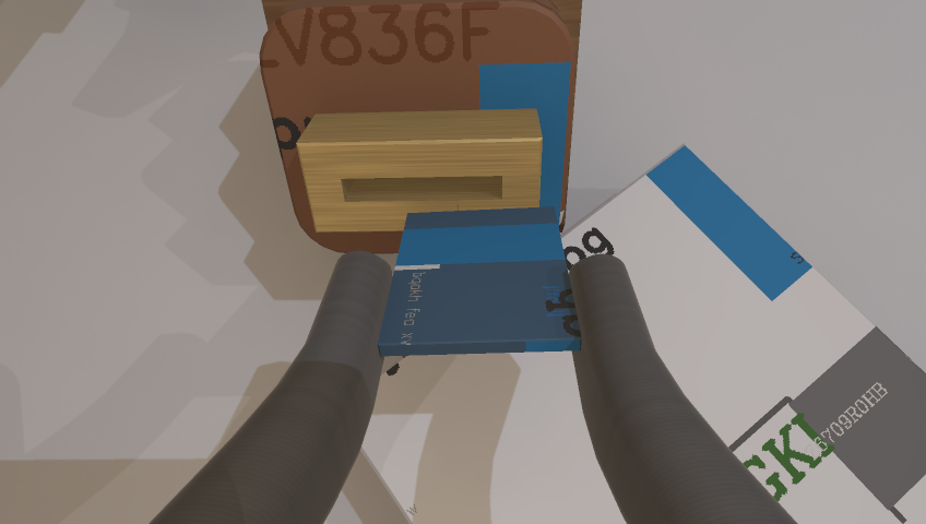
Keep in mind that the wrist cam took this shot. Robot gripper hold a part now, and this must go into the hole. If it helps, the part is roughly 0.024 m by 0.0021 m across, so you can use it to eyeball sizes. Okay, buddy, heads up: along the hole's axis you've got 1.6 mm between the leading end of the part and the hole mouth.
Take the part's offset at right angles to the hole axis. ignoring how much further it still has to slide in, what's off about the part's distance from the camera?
it's too far
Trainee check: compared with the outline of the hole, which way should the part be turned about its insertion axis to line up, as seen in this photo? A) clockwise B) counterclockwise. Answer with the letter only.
A
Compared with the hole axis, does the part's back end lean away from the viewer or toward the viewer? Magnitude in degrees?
1° toward
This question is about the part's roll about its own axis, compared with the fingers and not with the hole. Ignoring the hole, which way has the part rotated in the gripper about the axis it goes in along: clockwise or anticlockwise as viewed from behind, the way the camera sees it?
anticlockwise
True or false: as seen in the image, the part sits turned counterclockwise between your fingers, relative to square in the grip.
True
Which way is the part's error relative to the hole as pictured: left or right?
Right
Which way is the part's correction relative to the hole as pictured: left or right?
Left
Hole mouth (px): (422, 189)
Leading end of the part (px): (480, 214)
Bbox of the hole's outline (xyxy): [340, 175, 502, 201]
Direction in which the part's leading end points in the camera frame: [0.03, -0.56, 0.83]
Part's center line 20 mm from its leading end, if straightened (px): (479, 290)
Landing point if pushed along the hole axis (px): (480, 209)
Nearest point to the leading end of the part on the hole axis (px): (421, 193)
